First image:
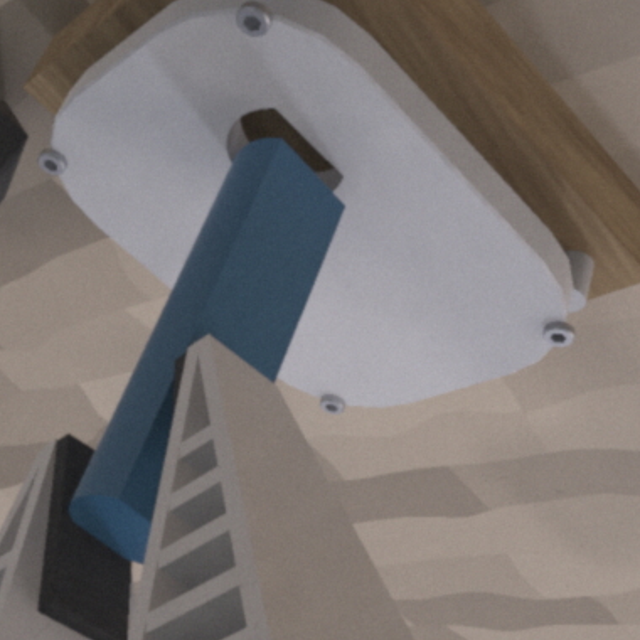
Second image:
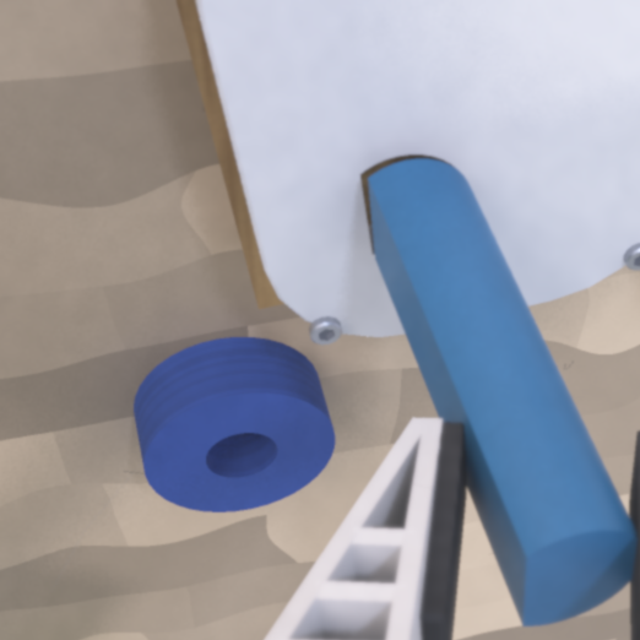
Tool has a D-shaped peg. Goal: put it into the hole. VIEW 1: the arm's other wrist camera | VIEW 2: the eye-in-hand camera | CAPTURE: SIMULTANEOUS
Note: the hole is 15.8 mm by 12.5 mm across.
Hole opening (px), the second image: (404, 207)
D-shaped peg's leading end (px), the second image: (408, 212)
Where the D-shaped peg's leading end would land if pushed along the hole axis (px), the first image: (296, 167)
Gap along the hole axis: 0.30 cm
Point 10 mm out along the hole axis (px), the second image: (426, 266)
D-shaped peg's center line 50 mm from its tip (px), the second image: (560, 561)
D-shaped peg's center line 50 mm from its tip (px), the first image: (143, 517)
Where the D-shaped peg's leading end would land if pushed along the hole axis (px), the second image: (402, 194)
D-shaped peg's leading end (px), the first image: (289, 183)
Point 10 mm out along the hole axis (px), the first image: (261, 212)
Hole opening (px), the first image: (285, 156)

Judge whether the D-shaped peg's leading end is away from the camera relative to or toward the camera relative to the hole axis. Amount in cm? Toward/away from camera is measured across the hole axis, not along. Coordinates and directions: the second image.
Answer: Toward, 0.20 cm

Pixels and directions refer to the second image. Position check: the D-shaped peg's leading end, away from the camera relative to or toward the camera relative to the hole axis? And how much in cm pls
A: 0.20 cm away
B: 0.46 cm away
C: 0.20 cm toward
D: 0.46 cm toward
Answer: C

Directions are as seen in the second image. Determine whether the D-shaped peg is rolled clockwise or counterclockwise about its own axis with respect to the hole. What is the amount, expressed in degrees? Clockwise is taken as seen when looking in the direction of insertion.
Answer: Clockwise, 3 degrees

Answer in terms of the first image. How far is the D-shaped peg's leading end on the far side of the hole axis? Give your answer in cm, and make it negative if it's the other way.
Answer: 0.10

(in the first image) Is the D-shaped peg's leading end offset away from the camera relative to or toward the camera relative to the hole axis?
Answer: Away
